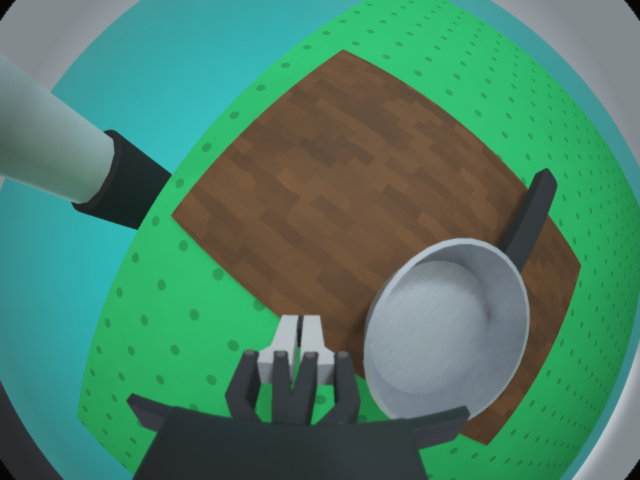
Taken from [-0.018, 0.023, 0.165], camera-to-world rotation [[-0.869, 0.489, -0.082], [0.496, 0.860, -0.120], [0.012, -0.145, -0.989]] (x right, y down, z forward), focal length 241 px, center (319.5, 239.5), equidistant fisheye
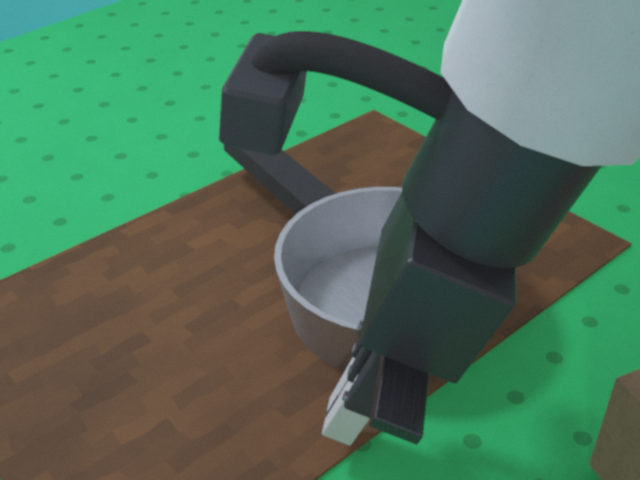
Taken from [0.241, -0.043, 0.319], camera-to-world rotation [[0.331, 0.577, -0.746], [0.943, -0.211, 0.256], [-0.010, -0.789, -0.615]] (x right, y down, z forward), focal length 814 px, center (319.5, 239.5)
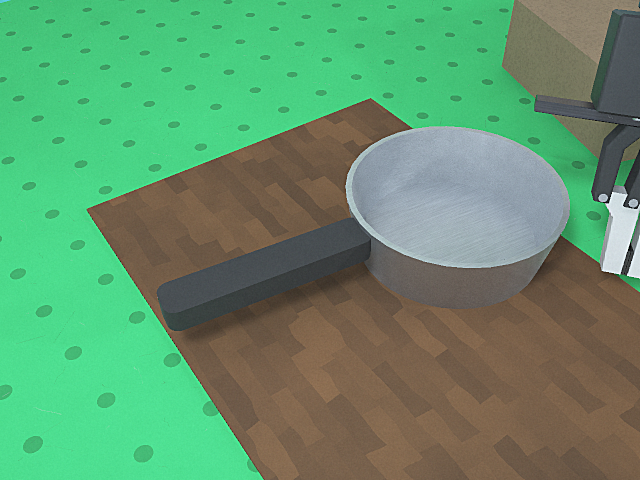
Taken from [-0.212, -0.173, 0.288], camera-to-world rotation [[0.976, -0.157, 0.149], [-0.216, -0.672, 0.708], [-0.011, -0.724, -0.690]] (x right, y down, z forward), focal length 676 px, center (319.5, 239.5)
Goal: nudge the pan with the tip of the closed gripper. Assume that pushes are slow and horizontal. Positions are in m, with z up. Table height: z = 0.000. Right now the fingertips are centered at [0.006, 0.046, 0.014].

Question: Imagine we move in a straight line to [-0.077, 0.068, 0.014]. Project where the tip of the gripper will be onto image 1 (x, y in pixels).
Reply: [426, 287]

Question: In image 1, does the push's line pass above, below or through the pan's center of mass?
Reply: Above it

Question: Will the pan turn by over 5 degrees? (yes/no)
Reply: yes

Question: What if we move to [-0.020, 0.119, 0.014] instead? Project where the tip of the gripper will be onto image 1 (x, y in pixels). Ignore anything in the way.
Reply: [388, 391]

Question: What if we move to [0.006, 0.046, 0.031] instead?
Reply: [299, 331]
